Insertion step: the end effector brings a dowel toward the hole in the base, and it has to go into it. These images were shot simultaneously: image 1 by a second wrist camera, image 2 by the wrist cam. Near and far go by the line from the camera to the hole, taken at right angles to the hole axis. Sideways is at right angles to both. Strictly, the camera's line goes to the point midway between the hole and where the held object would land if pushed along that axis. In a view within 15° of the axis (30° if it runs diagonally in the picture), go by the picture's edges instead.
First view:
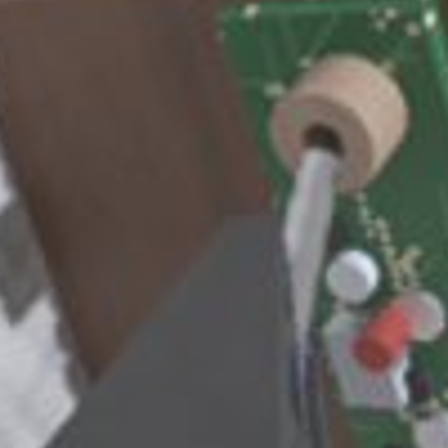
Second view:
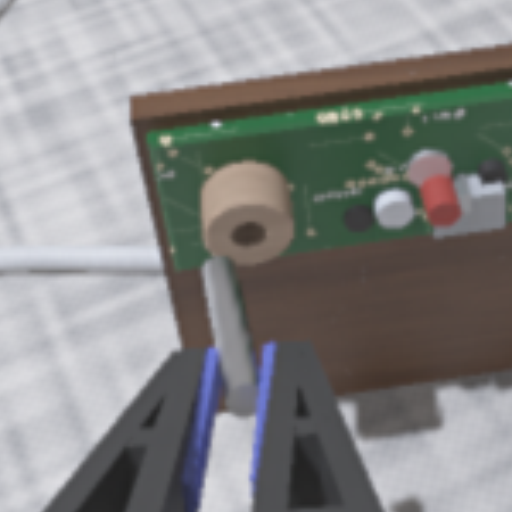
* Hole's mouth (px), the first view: [322, 143]
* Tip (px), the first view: [319, 168]
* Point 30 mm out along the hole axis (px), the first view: [193, 305]
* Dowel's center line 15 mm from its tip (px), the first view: [298, 260]
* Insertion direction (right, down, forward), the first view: [0.38, -0.37, 0.85]
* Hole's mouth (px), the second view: [249, 235]
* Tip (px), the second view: [220, 270]
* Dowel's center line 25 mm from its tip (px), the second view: [241, 379]
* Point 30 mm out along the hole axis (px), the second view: [265, 405]
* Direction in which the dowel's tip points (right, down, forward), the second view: [-0.19, -0.33, 0.93]
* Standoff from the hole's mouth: 0.0120 m
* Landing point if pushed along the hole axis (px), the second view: [215, 207]
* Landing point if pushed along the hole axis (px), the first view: [365, 110]
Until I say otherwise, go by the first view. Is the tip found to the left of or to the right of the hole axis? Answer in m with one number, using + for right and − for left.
0.0014
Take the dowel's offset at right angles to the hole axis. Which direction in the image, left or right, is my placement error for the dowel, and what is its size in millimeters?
Right, 1.4 mm
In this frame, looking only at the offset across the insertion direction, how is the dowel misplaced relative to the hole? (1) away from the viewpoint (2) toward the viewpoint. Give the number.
2
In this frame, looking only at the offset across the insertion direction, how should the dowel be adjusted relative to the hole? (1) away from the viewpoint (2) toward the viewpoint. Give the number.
1
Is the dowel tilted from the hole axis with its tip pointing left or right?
Left
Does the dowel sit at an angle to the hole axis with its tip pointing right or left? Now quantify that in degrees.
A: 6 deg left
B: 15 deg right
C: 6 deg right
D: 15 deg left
D
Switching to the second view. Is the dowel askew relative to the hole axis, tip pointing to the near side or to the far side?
Far side
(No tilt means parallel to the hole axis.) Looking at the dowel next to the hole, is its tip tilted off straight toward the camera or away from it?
Its tip is tilted off away from the camera.
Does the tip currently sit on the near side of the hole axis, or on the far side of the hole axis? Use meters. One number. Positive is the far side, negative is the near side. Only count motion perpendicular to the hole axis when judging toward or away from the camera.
-0.0064
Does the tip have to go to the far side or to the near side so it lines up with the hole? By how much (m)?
Far side, 0.0064 m
